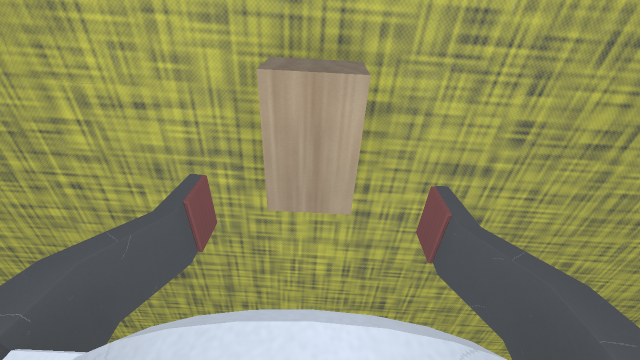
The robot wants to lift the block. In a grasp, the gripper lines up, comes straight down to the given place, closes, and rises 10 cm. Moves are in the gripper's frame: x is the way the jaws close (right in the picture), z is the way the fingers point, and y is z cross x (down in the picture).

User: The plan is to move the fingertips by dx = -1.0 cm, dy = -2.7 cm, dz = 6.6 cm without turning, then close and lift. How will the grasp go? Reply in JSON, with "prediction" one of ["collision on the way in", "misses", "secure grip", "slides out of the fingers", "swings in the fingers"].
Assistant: {"prediction": "secure grip"}

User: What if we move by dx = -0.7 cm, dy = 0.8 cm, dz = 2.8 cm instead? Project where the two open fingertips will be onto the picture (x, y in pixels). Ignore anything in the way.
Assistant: (222, 177) and (388, 185)

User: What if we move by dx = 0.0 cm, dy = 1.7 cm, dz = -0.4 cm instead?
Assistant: (216, 237) and (415, 247)

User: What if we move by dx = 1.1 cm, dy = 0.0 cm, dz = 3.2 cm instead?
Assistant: (257, 161) and (424, 169)
